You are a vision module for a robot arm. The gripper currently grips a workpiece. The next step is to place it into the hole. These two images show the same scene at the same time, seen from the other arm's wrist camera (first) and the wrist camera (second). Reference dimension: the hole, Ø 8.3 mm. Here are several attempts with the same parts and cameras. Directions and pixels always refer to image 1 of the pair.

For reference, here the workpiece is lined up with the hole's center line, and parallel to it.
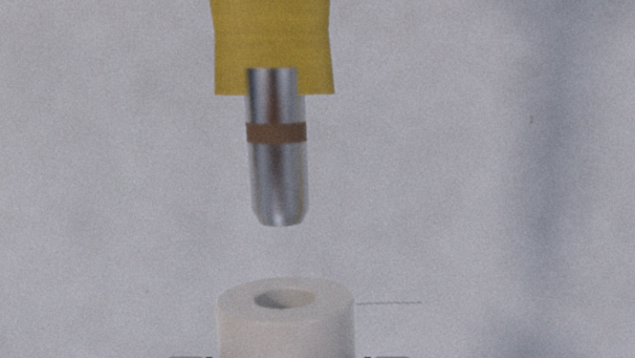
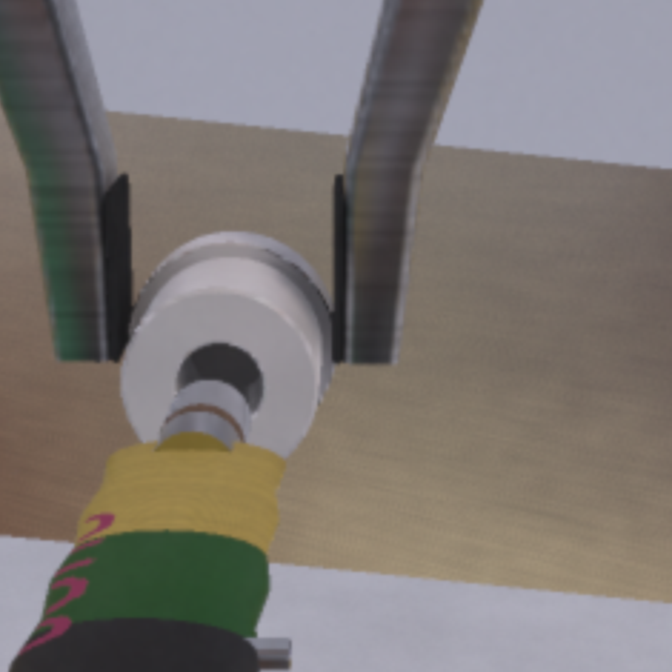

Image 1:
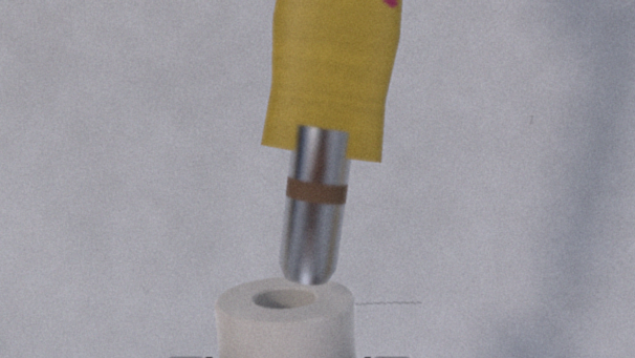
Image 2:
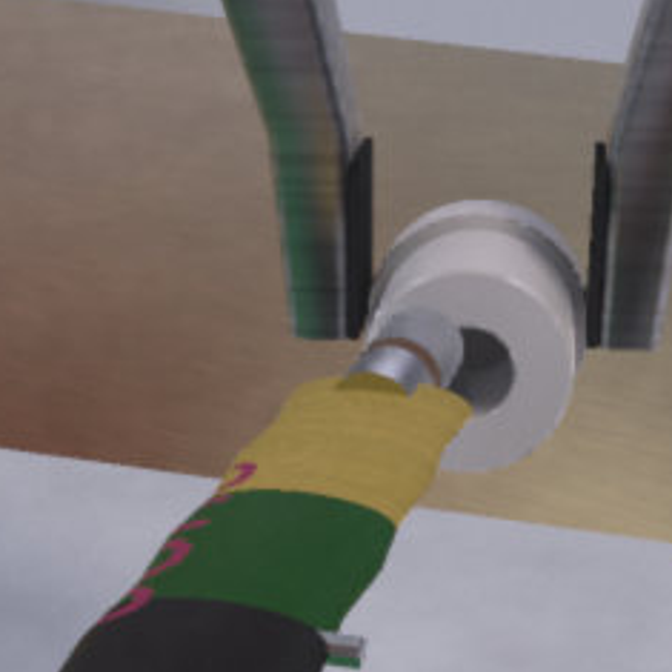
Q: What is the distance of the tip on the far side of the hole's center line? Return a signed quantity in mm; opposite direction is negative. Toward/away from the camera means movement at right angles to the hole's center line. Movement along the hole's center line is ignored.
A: -4

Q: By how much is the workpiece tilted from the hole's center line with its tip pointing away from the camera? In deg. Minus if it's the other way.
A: -2

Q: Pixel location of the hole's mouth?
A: (285, 297)

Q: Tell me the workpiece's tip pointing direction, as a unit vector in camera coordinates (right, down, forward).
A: [-0.14, 0.95, 0.28]

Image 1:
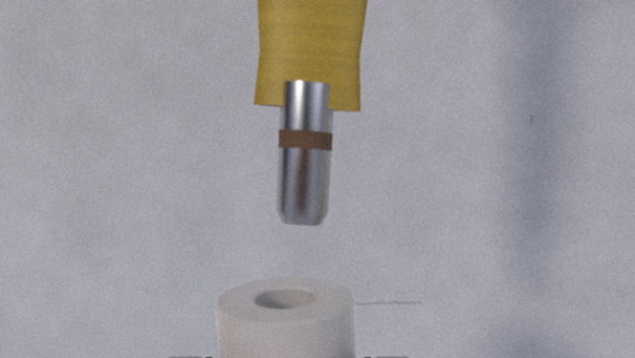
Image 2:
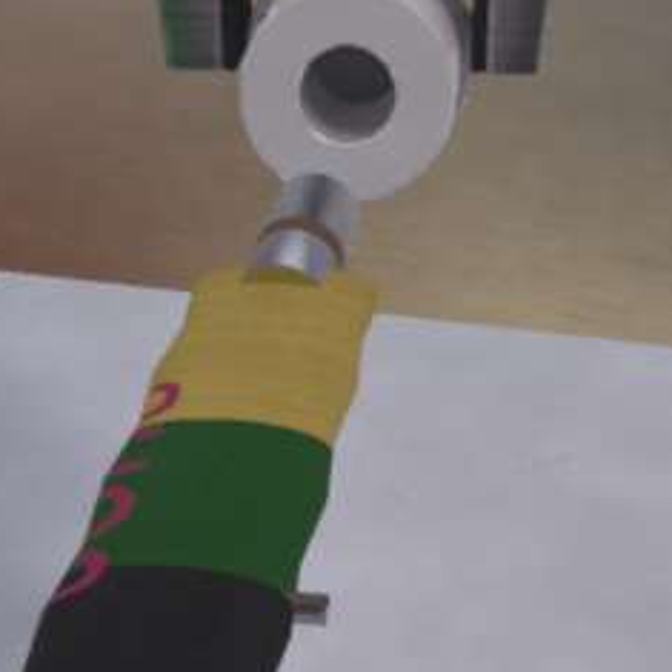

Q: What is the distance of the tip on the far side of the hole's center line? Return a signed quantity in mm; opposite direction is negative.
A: 7

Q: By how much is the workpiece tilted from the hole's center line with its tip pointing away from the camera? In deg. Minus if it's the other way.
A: -8

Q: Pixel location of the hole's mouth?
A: (285, 297)

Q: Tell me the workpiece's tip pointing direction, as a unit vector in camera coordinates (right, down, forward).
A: [-0.07, 0.98, 0.20]

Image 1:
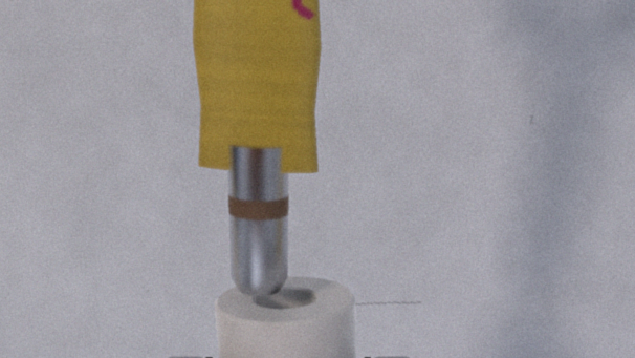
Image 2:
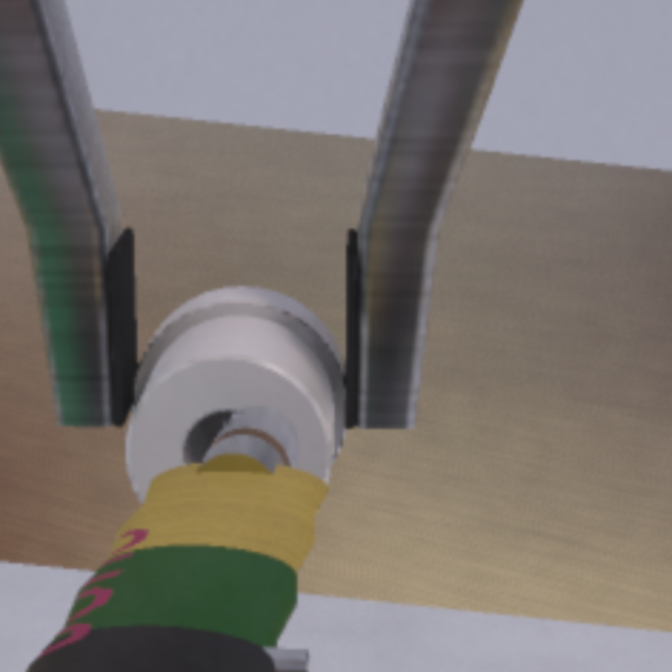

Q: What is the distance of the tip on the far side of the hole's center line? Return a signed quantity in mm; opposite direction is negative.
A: -1

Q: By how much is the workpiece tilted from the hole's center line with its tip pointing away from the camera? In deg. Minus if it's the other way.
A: 3

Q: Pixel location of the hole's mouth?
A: (285, 297)

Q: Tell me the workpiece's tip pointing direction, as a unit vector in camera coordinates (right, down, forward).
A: [-0.05, 0.92, 0.38]

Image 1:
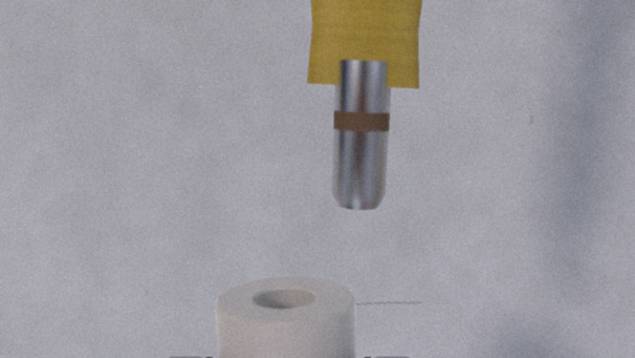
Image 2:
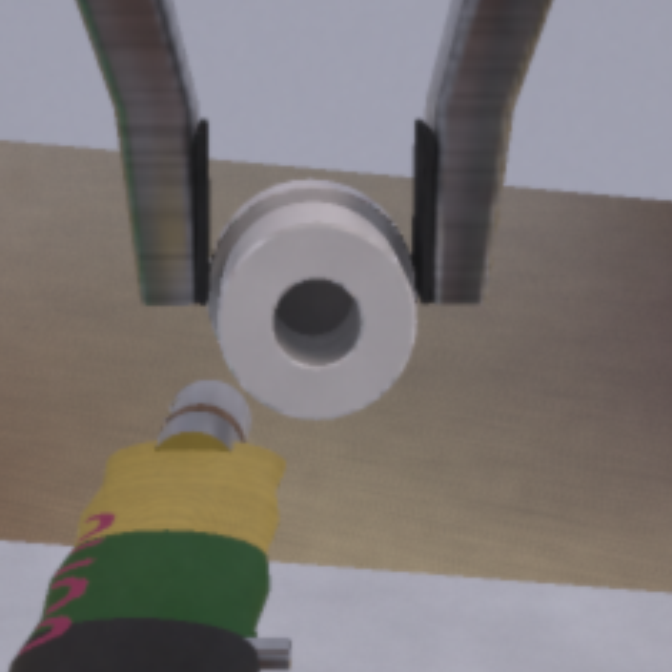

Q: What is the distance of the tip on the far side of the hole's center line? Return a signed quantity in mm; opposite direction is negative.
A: 5

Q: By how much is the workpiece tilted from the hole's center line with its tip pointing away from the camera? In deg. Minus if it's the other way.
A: -1

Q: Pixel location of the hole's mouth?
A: (285, 297)

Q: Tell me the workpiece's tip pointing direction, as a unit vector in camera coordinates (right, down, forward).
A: [-0.04, 0.95, 0.32]
